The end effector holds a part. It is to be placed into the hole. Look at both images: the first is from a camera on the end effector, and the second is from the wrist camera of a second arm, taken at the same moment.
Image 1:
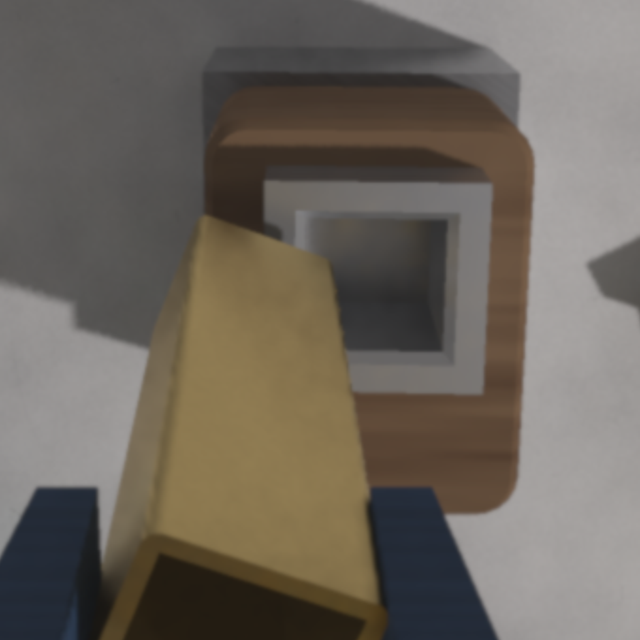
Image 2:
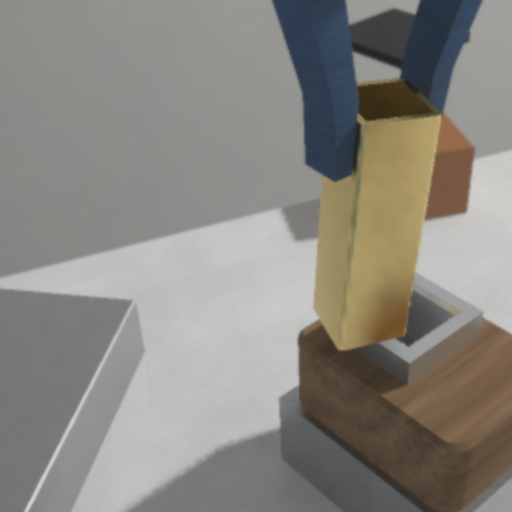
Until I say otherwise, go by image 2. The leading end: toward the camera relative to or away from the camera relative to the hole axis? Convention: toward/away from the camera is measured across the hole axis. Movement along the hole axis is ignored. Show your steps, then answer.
Image 2: leading end at (358, 320), hole at (405, 310)
Image 1: leading end at (242, 300), hole at (375, 289)
Let g be the gap along the axis, d the offset away from image 2's camera, and s the offset to the right in image 2
s ≈ -13.1 mm
In image 2 it looks -3.8 mm out along the axis: 0.78 g + 0.63 d + 0.02 s = -3.8
In image 1 it looks -18.4 mm across the axis (right is positive): 0.86 d + 0.51 s = -18.4
Solving: g = 6.5 mm, d = -13.6 mm
Answer: Toward
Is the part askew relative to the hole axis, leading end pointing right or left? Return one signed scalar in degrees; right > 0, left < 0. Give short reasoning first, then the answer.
Leading end at (358, 320)
50 mm back along its center line: (377, 160)
If it were straight, that would be at (363, 158)
The difference has a component of 13.9 px right
At about 4.21 px/mm, that's 13.9 / 4.21 = 3.3 mm
Its back end leans asin(3.3 / 50) = 4° that way, so its leading end points left
Answer: -4
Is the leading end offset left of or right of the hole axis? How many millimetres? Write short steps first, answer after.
Leading end at (358, 320), hole at (405, 310)
Gap along the axis ≈ 6.5 mm
Pushed straight in, it lands at (357, 338)
Its miss has a component of 46.0 px left
Scale that way ≈ 3.51 px/mm
Offset = 46.0 / 3.51 = 13.1 mm
Answer: Left, 13.1 mm
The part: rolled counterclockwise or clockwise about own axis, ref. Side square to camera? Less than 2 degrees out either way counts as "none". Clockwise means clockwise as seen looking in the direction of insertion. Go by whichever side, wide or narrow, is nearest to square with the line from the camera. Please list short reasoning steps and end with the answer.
Across its leading end, its midline runs from (324, 327) to (391, 313)
Square to the camera, that would run from (322, 315) to (394, 324)
So it's rolled about 28° counterclockwise
Answer: Counterclockwise
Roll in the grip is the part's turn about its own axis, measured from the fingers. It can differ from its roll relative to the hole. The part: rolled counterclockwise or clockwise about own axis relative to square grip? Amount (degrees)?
Clockwise, 21 degrees
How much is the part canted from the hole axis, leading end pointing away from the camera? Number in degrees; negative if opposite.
0
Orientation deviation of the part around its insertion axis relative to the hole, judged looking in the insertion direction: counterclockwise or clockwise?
clockwise
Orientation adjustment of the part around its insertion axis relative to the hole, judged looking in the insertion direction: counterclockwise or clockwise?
counterclockwise
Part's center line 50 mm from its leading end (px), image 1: (231, 540)
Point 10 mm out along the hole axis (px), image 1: (380, 317)
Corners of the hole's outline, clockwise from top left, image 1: (305, 220), (449, 222), (444, 356), (304, 354)
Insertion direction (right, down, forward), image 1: [0.04, -0.19, 0.98]
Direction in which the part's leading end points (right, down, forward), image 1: [0.00, -0.25, 0.97]
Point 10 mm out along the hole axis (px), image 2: (407, 282)
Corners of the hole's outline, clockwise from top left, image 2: (355, 309), (403, 280), (455, 311), (408, 342)
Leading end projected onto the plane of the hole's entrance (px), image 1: (244, 282)
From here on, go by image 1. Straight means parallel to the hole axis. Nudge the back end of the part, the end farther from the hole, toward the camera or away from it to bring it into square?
Toward the camera
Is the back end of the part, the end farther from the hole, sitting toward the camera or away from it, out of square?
Away from it
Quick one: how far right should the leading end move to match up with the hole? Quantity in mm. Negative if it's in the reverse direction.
18.9
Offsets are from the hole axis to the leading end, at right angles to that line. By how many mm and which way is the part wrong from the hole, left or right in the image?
18.9 mm left
